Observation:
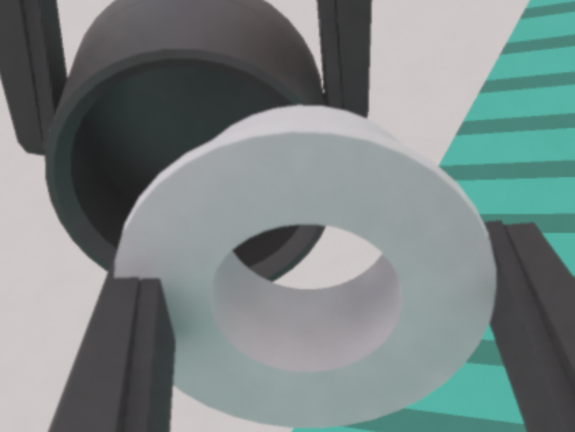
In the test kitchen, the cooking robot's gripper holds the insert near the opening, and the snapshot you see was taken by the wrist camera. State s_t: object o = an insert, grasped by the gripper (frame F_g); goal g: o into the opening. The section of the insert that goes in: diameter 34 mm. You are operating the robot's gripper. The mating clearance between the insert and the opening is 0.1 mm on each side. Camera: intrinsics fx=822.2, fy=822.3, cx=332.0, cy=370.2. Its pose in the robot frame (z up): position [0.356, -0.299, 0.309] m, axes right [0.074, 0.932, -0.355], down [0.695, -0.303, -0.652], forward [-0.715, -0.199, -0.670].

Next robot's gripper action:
Tilt the insert's back end 4° right, pivoting on its leading end. Shift the insert 16 mm left. Then guide it straight in.

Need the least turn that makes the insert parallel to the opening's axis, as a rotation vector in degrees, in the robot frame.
[0, 1, 4]

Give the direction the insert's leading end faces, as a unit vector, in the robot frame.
[-1.00, 0.06, -0.01]

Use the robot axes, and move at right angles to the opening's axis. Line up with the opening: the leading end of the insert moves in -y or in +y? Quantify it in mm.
-y, 14 mm
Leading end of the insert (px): [307, 222]
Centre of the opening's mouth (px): [193, 189]
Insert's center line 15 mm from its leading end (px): [306, 292]
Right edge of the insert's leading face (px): [431, 227]
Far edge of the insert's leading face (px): [303, 316]
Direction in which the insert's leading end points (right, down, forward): [-0.01, -0.71, 0.71]
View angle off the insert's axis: 35°

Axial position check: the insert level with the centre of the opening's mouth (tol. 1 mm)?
No
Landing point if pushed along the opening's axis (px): [304, 189]
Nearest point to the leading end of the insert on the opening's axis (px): [191, 222]
